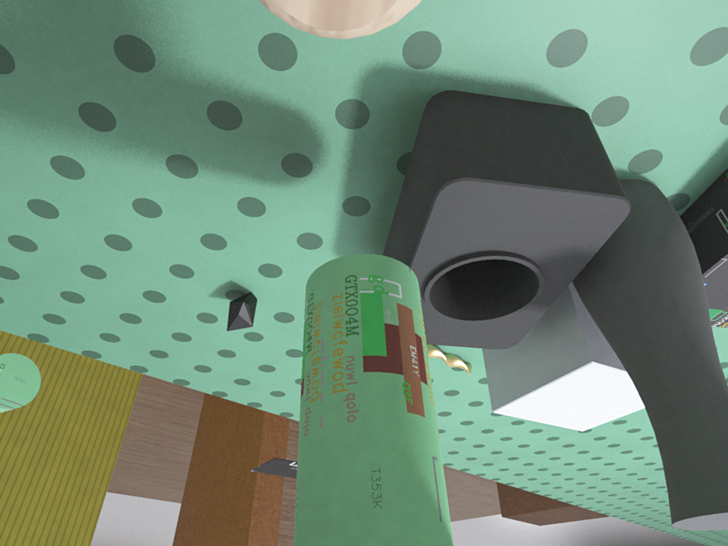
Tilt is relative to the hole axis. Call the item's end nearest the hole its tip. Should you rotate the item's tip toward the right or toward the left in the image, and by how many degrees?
Toward the right, 3°

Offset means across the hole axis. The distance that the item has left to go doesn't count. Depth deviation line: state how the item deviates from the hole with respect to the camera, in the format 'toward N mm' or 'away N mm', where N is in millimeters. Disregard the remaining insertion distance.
toward 23 mm

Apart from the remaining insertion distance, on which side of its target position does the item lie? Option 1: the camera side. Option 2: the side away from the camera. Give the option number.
1

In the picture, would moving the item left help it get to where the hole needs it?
No

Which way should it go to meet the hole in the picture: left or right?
Right

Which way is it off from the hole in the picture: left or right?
Left
